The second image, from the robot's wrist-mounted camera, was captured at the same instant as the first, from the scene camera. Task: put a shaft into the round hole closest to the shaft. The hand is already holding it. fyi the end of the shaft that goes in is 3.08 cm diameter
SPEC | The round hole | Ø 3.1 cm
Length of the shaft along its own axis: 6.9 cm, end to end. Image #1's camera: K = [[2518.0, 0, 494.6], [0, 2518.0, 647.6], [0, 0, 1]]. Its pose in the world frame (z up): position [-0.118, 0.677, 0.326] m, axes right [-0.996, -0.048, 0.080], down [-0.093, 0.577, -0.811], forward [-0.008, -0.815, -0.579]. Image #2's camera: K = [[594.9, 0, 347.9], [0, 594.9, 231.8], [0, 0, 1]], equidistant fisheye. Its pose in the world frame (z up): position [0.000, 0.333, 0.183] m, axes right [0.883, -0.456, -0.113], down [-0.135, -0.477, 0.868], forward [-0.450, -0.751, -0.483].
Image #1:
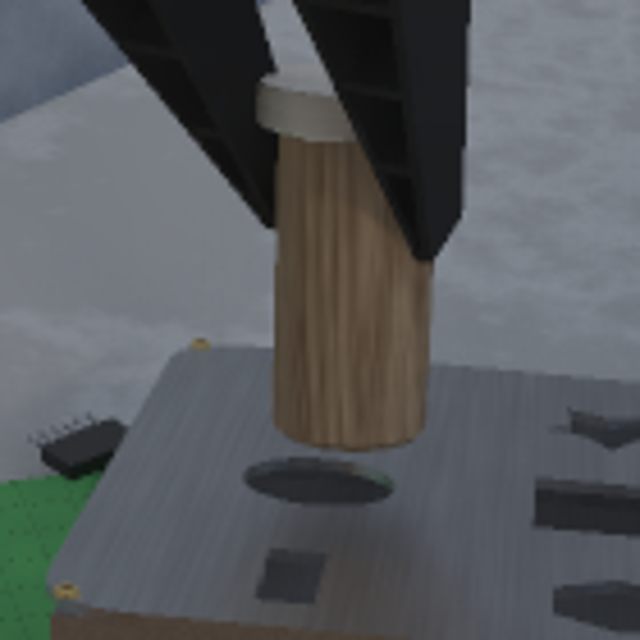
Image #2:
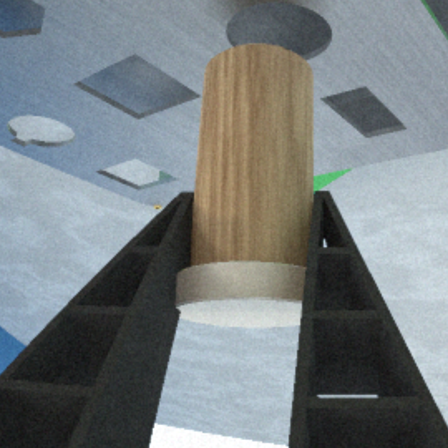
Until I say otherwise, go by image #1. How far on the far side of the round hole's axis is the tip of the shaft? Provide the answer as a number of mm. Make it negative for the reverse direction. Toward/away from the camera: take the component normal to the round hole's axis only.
-1.6

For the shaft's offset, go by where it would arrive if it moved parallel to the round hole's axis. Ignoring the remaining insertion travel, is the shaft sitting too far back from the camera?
No.

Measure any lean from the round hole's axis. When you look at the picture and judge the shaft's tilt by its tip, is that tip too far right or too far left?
The tip is too far right.

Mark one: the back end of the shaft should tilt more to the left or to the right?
right

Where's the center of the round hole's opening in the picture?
(319, 481)

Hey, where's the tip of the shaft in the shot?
(348, 431)

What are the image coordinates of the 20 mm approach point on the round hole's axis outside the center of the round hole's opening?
(326, 385)

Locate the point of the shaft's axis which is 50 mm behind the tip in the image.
(357, 182)

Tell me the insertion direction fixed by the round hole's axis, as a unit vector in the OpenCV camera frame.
[-0.09, 0.93, 0.36]

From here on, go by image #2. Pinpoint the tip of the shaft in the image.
(259, 70)

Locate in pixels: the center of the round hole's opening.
(279, 35)

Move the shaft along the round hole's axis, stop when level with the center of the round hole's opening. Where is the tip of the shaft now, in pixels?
(261, 38)

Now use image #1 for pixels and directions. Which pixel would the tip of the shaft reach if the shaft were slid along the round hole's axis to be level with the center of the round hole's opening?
(344, 485)
